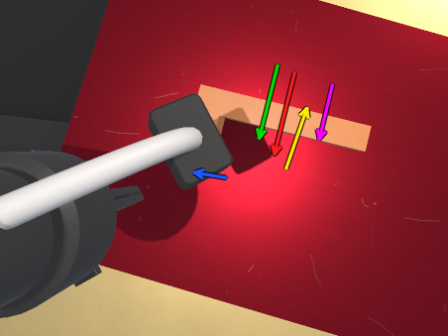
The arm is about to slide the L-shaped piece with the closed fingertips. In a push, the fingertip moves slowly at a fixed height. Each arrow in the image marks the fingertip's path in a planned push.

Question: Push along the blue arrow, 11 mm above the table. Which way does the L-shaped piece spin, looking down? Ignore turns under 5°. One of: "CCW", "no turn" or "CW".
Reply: CW
